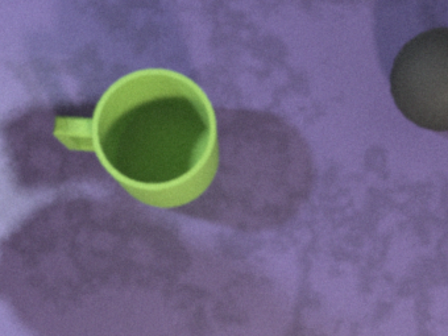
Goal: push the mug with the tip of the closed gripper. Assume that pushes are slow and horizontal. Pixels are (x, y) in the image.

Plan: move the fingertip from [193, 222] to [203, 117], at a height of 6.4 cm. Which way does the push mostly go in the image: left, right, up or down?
up

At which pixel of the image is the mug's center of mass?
[152, 143]

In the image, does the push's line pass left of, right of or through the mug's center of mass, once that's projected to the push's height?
Right of it

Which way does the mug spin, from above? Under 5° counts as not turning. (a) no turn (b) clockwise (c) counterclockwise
c
